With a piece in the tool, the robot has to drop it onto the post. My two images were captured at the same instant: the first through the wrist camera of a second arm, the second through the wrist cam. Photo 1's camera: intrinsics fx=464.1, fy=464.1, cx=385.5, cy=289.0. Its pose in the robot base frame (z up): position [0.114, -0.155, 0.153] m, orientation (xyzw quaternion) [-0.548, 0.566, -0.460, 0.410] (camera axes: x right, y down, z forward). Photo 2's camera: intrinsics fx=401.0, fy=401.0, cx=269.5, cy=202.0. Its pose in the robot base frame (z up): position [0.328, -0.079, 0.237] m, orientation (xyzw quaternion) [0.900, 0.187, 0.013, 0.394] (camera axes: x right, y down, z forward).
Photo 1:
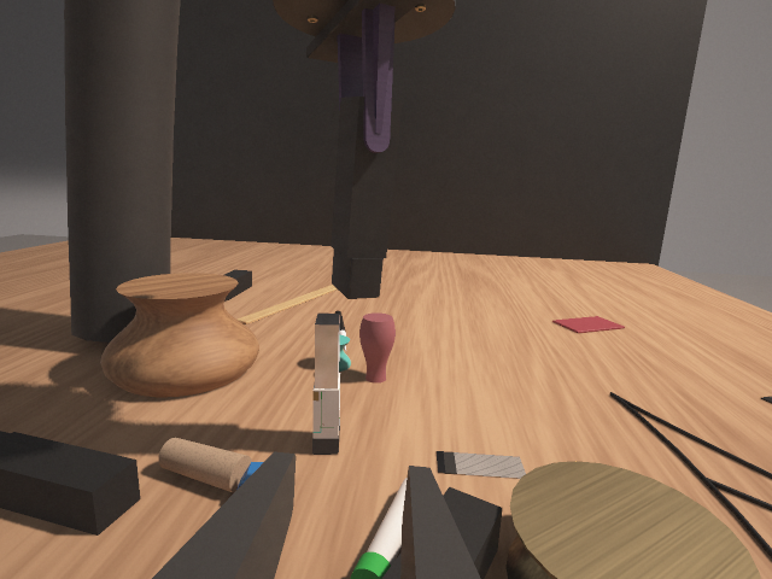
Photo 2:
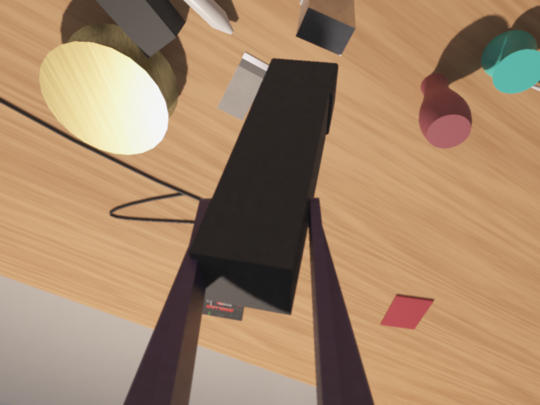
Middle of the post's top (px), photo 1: [327, 318]
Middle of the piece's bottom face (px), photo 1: [354, 290]
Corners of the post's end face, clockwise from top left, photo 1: [317, 313], [340, 313], [338, 325], [314, 324]
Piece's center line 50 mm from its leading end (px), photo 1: [362, 194]
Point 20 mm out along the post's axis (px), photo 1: [328, 282]
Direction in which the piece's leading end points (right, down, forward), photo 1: [-0.10, 0.95, 0.31]
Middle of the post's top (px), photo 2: [325, 32]
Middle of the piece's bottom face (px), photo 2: [303, 81]
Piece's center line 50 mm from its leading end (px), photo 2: [278, 165]
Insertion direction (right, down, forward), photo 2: [0.12, -0.71, 0.69]
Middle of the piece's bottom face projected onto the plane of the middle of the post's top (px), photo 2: [306, 61]
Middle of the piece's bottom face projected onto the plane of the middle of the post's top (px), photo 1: [354, 320]

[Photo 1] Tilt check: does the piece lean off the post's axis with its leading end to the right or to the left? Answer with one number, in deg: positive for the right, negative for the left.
-3

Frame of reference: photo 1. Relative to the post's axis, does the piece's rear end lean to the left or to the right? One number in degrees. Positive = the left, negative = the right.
-3

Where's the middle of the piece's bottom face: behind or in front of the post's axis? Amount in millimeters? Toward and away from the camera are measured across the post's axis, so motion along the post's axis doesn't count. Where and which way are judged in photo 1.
In front, 2 mm

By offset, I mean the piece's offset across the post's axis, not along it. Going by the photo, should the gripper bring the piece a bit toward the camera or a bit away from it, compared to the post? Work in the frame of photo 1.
A bit away from the camera, 2 mm.

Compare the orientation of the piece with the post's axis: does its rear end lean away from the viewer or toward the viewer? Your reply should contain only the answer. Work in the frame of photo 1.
Toward

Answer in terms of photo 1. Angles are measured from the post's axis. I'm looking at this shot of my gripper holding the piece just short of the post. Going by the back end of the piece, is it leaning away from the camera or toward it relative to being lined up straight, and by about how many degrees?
Toward the camera, 4°

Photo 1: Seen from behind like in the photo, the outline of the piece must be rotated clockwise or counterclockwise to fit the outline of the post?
clockwise

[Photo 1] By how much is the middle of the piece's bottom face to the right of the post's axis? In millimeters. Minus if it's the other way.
14

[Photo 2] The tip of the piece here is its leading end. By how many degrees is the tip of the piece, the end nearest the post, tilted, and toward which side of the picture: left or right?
5° to the right

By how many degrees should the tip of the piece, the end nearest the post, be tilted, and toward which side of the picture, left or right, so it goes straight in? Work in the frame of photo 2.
5° to the left
